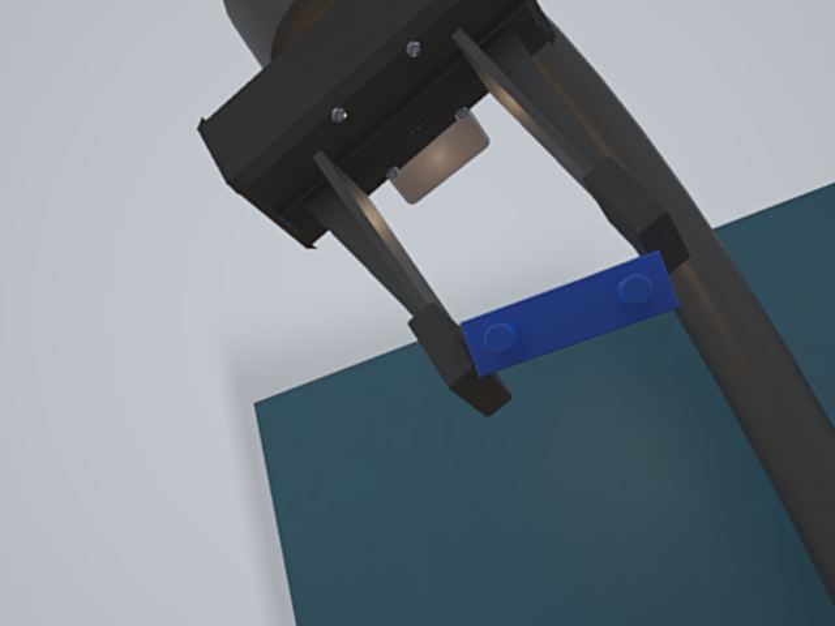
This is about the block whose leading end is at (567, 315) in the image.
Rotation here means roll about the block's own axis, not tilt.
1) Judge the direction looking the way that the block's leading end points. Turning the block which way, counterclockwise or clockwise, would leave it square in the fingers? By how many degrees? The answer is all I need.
19° clockwise
